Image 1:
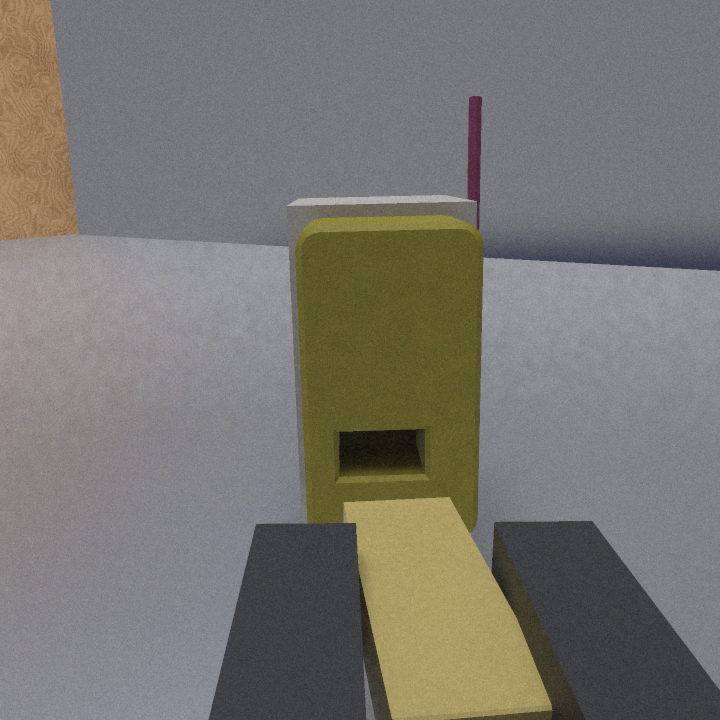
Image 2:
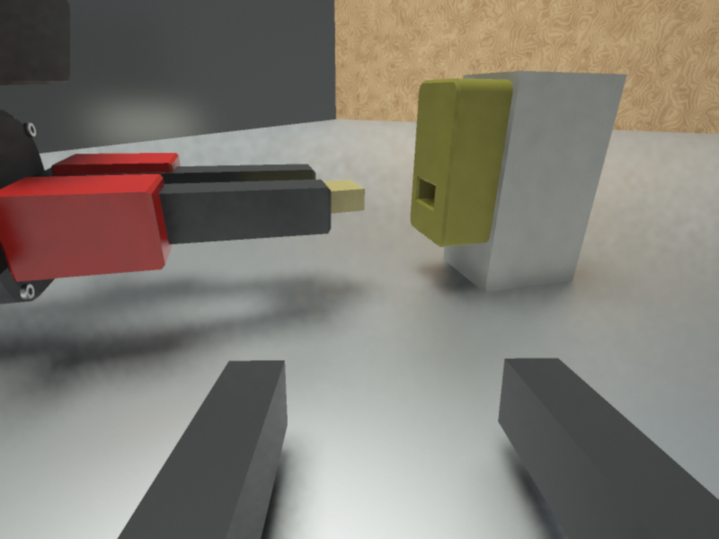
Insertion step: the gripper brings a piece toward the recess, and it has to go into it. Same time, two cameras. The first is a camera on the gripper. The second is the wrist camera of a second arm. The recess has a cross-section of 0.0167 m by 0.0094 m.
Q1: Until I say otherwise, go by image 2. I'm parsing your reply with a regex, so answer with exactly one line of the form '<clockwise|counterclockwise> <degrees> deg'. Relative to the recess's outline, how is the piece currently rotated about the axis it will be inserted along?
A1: clockwise 2 deg
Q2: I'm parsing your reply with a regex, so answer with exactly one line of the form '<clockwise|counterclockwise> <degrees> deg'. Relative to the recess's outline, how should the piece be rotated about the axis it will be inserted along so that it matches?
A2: counterclockwise 2 deg
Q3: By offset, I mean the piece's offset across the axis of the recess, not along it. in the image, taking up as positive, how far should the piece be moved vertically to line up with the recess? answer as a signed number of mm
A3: -1.0 mm
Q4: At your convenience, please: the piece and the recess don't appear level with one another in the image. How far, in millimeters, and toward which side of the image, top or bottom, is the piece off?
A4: Toward the top, 1.0 mm
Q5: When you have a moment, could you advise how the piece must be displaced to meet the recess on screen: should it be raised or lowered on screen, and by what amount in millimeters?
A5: Lowered, 1.0 mm
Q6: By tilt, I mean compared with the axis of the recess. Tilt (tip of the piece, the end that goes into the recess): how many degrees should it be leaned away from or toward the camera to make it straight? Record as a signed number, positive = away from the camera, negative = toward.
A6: -5°
